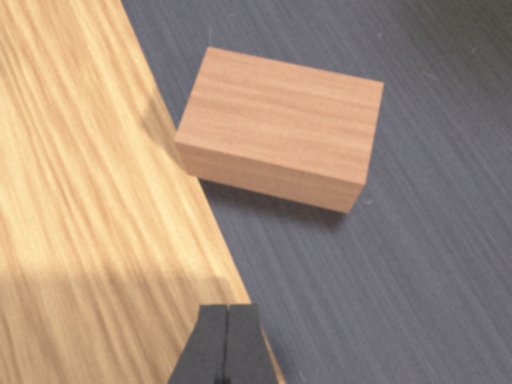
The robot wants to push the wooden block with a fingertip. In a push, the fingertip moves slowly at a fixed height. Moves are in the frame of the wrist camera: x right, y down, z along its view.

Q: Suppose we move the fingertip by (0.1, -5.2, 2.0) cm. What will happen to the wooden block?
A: It slides, and turns clockwise by about 15° (seen from above).

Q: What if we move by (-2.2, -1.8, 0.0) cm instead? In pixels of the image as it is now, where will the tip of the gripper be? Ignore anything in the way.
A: (156, 254)
